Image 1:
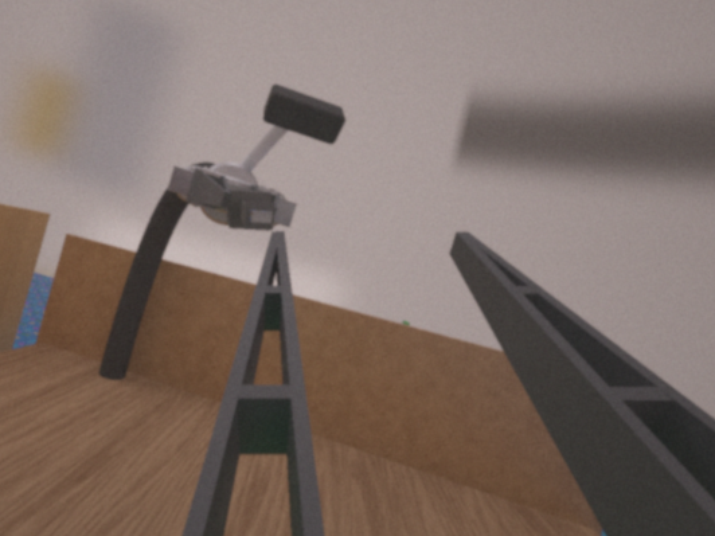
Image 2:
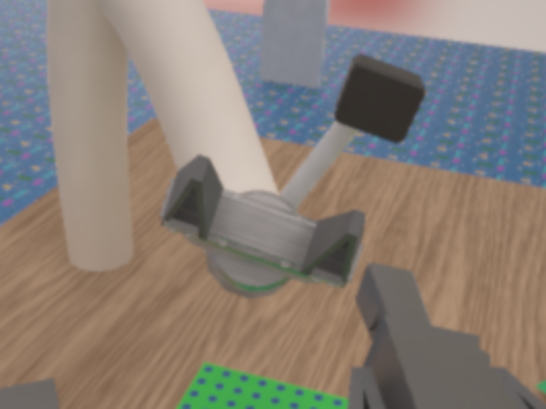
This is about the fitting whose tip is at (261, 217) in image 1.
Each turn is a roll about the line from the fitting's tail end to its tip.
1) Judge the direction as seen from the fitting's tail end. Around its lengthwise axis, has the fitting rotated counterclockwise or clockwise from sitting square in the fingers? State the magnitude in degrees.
Clockwise, 13 deg
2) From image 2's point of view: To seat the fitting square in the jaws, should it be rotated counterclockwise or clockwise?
Counterclockwise
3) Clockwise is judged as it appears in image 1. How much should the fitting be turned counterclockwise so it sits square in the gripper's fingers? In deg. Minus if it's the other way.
-13
